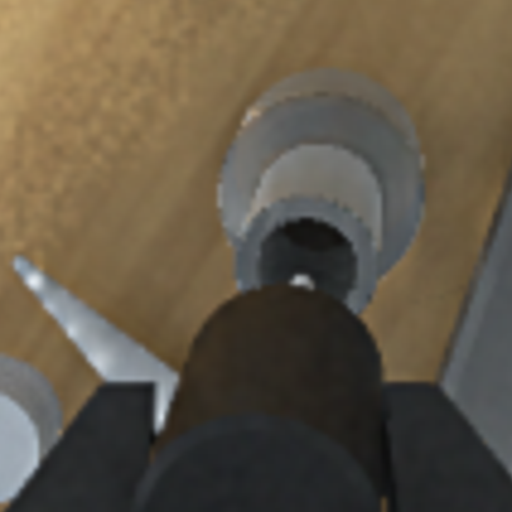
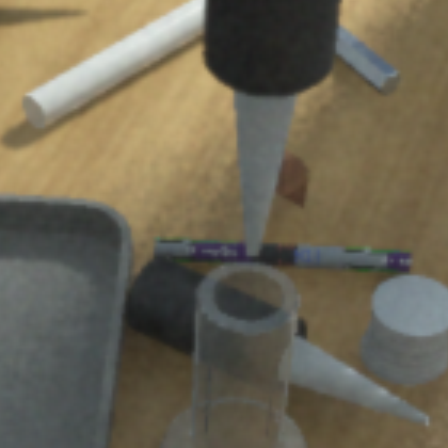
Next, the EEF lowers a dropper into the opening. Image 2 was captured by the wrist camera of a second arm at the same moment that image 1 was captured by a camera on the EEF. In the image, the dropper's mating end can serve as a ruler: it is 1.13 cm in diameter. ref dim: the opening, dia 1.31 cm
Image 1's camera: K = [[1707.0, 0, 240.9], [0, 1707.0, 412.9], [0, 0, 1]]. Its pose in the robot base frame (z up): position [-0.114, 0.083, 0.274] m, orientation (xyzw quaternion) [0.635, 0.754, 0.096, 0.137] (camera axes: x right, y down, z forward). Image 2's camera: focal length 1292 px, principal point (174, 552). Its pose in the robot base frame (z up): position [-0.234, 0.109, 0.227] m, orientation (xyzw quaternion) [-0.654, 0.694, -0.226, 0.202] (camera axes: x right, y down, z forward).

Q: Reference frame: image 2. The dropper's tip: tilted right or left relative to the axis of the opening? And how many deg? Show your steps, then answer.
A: Tip at (252, 252)
30 mm back along its center line: (264, 104)
If it were straight, that would be at (265, 104)
The difference has a component of 0.8 px left
At about 6.41 px/mm, that's 0.8 / 6.41 = 0.1 mm
Its rear end leans asin(0.1 / 30) = 0° that way
=> 0°
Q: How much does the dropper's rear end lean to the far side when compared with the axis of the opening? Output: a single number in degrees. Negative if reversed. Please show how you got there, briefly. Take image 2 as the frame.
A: If it were straight, the dropper would be seen about 49° from end-on
It's seen about 49° from end-on
Its rear end leans 49 - 49 = 0°
=> 0
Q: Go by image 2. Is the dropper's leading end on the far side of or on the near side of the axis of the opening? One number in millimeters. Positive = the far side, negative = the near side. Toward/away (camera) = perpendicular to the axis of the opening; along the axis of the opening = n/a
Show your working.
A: Image 2: tip at (252, 252), opening at (248, 295)
Image 1: tip at (302, 284), opening at (306, 268)
Let g be the gap along the axis, d the offset away from image 2's camera, and s the offset to the right in image 2
s ≈ 0.2 mm
In image 2 it looks 7.5 mm out along the axis: 0.73 g + 0.69 d = 7.5
In image 1 it looks 2.0 mm out along the axis: 0.24 g + 0.96 d - 0.13 s = 2.0
Solving: g = 10.8 mm, d = -0.6 mm
=> -0.6
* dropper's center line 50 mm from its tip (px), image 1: (277, 416)
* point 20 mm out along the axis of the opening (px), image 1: (297, 309)
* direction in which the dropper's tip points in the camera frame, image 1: [0.08, -0.32, 0.94]
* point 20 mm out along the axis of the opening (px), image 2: (255, 208)
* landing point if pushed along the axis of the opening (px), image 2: (248, 298)
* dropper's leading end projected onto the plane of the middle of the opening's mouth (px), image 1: (306, 262)
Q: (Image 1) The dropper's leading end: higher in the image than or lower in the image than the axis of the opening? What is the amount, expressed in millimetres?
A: higher, 0.7 mm
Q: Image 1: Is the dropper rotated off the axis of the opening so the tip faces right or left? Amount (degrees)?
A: 0°
